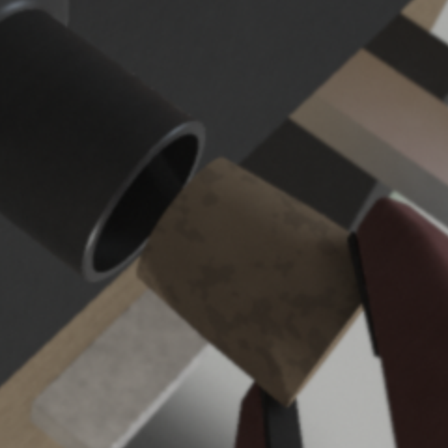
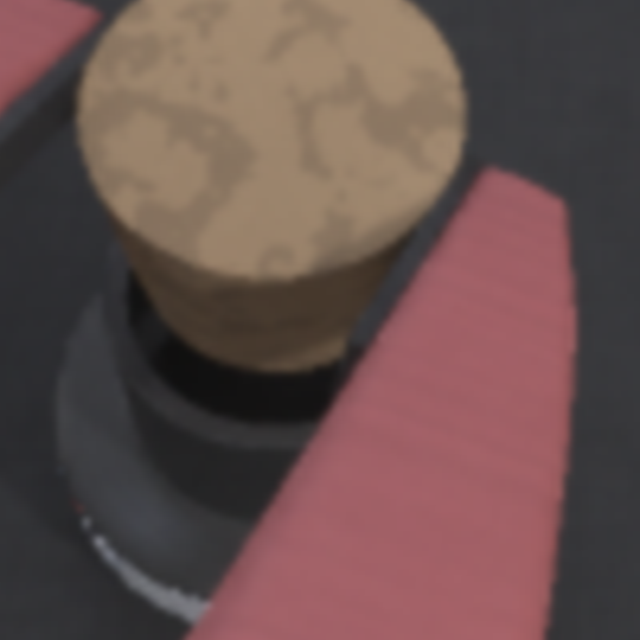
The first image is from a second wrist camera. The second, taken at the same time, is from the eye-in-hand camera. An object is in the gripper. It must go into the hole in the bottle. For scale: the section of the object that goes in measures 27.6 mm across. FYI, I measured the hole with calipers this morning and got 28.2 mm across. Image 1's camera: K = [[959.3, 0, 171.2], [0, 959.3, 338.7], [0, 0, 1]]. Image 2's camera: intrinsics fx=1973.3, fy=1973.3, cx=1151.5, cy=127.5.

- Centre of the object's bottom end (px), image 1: (182, 219)
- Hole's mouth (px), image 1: (146, 205)
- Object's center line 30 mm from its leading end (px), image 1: (327, 326)
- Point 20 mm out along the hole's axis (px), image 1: (241, 275)
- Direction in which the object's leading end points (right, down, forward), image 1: [-0.78, -0.60, 0.17]
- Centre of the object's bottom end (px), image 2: (284, 248)
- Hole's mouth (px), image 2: (285, 287)
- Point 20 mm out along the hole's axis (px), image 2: (281, 216)
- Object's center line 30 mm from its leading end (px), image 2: (279, 123)
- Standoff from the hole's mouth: 6.2 mm
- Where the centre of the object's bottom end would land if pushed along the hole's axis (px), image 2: (285, 269)
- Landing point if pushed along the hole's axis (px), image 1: (153, 198)

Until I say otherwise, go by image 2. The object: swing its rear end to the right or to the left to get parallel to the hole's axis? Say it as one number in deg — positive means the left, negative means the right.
0

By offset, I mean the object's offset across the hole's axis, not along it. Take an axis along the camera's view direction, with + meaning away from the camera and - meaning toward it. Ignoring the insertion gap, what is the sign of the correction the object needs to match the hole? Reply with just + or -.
-

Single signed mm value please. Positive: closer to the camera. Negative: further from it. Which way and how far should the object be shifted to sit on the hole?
1.9

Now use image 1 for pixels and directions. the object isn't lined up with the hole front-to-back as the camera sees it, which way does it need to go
forward, toward the camera

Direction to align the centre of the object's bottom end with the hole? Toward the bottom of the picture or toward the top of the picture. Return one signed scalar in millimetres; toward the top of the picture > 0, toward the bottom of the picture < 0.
-1.6

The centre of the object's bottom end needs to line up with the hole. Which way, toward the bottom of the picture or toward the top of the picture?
Down
